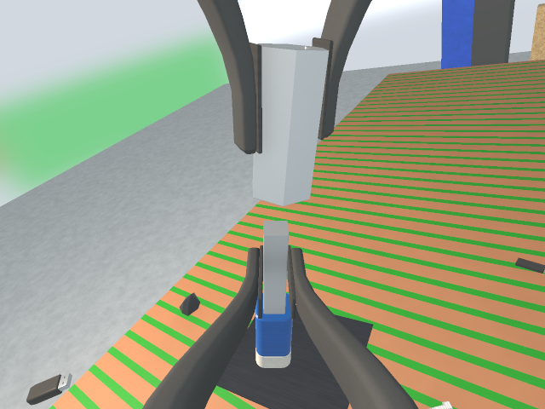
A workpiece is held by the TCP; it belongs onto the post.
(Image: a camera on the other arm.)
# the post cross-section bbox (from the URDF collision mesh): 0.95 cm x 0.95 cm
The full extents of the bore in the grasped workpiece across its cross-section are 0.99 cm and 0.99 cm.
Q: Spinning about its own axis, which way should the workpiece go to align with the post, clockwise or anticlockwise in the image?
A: It should go clockwise.
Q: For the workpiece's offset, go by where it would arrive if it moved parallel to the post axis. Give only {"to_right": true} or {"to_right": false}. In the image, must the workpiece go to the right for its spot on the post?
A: {"to_right": false}
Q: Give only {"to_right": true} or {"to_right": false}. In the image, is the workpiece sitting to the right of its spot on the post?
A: {"to_right": true}
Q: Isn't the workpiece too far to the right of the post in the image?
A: Yes
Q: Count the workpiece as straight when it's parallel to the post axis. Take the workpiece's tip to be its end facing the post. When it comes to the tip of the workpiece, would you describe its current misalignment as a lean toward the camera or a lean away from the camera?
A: Toward
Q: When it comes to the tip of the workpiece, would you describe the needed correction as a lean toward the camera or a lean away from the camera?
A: Away
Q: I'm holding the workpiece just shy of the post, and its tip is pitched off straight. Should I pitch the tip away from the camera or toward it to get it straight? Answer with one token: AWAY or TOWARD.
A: AWAY
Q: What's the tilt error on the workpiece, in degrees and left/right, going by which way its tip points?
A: 2.7° left
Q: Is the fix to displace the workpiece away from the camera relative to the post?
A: No
